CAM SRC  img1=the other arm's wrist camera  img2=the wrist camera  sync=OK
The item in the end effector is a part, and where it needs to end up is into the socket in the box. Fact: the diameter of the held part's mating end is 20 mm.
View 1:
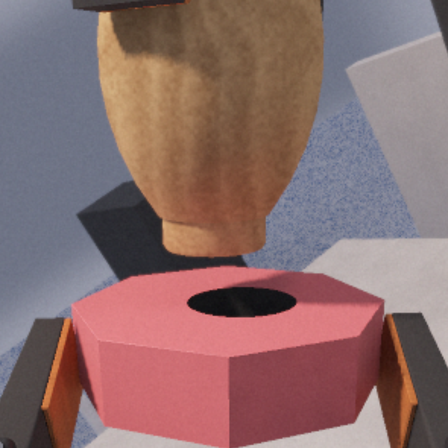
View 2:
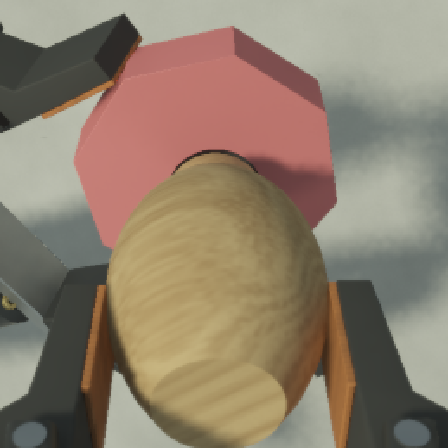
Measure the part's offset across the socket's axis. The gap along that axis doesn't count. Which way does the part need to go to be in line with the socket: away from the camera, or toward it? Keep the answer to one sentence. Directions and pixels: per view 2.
It needs to go away from the camera.
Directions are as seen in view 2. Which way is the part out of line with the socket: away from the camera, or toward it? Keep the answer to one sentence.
It is out of line toward the camera.
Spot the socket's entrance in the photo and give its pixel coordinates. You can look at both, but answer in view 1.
[241, 301]
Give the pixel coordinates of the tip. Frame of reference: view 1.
[214, 246]
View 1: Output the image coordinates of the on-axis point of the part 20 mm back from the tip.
[212, 140]
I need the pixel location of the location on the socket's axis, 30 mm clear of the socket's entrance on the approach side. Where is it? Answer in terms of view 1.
[240, 142]
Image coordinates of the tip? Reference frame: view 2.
[214, 192]
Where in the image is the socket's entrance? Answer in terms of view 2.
[214, 190]
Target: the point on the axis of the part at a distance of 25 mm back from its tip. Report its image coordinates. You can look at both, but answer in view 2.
[215, 263]
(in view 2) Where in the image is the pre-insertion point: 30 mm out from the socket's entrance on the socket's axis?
[216, 271]
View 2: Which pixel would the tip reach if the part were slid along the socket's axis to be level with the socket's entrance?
[214, 167]
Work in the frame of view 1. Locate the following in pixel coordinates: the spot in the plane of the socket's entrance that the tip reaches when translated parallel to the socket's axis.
[215, 297]
